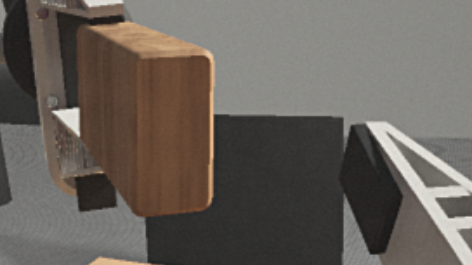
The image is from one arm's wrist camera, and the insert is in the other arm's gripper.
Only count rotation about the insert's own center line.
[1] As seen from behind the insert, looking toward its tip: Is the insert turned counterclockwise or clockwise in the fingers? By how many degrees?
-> 4° counterclockwise
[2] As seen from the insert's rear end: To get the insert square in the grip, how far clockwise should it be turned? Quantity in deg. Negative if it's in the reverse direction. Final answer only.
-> 4
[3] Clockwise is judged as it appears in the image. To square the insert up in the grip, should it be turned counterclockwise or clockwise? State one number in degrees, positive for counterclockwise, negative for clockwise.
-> 4
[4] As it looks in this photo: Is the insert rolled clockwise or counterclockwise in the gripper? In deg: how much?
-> 4° clockwise
